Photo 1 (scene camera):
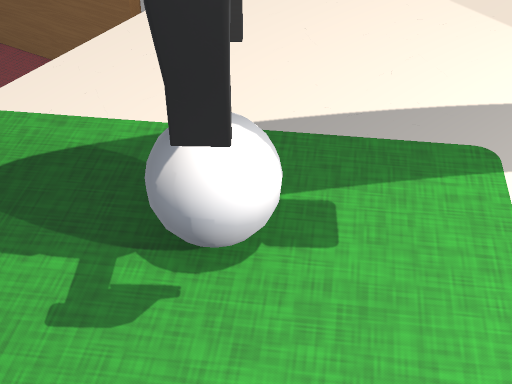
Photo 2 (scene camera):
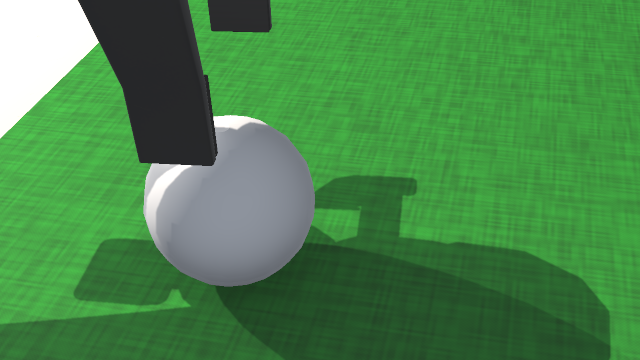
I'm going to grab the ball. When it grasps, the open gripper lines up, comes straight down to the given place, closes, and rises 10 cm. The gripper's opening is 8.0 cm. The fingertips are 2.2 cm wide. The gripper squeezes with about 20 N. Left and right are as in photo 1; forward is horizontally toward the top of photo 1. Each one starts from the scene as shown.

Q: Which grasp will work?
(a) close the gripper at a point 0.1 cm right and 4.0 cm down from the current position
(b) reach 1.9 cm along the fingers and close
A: (a)

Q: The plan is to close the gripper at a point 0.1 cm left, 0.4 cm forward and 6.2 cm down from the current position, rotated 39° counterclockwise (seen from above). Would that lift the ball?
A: Yes.
